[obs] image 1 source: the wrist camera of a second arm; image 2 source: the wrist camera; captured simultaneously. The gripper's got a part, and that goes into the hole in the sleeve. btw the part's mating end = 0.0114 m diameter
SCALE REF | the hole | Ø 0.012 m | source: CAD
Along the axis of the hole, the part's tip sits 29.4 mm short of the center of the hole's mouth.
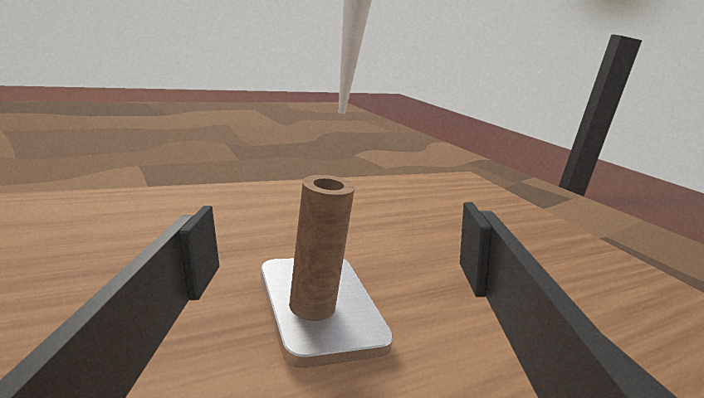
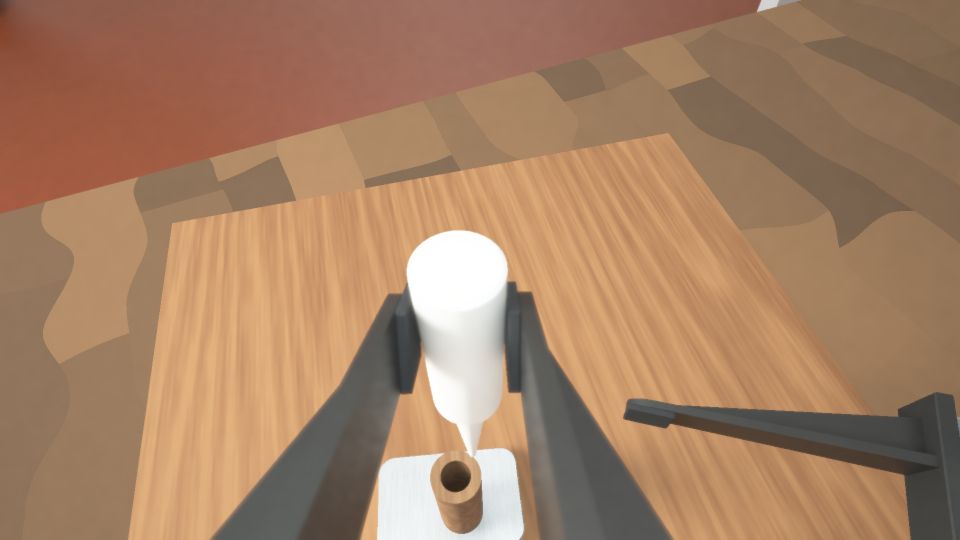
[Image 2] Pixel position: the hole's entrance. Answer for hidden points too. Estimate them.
(455, 476)
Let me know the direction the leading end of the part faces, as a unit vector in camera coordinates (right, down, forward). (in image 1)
[-0.14, 0.91, 0.38]
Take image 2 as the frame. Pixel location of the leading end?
(472, 453)
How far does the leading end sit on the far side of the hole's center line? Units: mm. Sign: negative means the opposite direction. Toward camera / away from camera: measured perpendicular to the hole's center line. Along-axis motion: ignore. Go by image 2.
-2
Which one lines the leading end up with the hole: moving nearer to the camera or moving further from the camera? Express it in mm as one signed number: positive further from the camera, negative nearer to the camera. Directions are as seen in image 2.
2
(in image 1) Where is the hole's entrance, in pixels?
(328, 184)
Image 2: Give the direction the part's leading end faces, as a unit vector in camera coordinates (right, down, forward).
[0.02, 0.60, 0.80]
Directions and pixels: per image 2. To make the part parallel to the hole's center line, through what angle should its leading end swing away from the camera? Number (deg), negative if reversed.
0
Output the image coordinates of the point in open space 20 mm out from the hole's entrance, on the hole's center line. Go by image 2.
(452, 460)
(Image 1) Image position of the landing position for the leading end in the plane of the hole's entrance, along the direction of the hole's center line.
(330, 191)
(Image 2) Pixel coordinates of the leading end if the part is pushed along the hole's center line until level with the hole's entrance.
(474, 478)
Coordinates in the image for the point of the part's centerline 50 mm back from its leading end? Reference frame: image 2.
(467, 392)
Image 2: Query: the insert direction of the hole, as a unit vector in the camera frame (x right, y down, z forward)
[0.02, 0.60, 0.80]
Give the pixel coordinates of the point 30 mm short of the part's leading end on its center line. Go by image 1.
(354, 20)
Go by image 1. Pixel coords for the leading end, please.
(341, 113)
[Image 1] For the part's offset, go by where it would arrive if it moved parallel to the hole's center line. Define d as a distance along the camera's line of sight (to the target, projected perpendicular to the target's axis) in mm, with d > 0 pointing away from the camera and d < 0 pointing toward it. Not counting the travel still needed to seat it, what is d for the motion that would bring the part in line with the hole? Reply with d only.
7
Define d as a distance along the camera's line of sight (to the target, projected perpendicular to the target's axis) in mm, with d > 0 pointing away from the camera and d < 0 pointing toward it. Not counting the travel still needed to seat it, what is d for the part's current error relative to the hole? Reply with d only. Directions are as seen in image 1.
-7
